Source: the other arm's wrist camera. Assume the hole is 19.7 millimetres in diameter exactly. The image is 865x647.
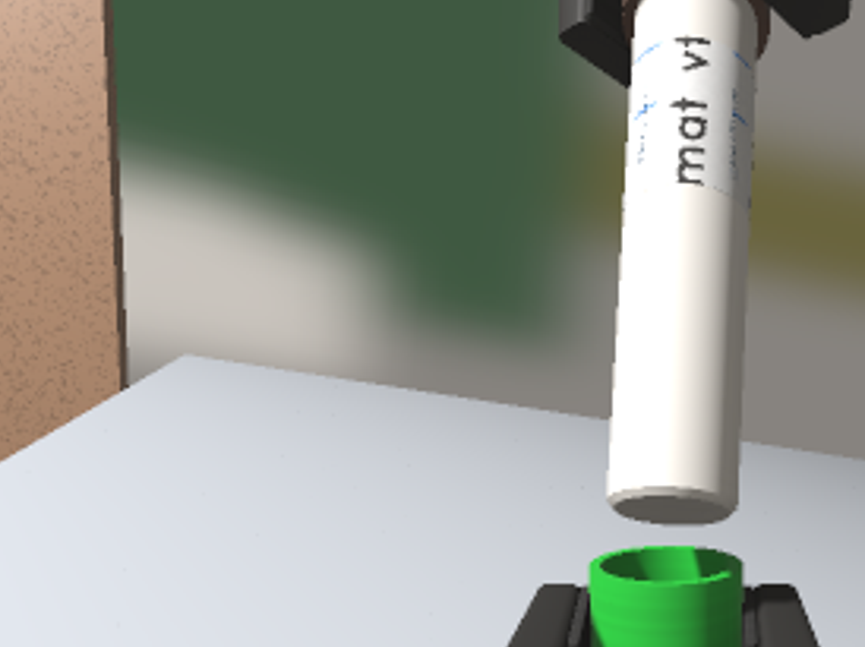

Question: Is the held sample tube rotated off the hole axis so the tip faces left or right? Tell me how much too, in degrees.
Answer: left, 4°

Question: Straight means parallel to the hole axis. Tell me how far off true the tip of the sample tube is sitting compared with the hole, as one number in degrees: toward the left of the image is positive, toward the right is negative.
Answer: 4°

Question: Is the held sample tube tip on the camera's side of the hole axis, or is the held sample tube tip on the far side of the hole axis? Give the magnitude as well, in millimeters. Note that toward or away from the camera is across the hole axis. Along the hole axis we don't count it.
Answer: camera's side, 5.2 mm

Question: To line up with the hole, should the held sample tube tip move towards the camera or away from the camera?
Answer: away

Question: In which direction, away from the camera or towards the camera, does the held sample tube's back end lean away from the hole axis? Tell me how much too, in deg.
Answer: away, 25°

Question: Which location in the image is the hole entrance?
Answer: [666, 563]

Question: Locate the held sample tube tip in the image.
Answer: [672, 511]

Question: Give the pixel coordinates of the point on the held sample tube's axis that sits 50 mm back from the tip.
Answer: [688, 179]

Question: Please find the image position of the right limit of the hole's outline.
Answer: [731, 562]

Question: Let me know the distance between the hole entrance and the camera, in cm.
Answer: 12.4 cm

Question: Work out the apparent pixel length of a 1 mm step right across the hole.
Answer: 6.7

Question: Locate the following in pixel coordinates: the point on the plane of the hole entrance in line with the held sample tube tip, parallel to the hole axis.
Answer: [673, 572]

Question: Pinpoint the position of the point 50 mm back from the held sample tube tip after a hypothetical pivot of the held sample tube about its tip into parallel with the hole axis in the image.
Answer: [666, 99]

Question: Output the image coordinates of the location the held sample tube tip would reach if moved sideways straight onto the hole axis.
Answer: [665, 504]

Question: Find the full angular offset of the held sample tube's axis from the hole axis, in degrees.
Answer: 26°
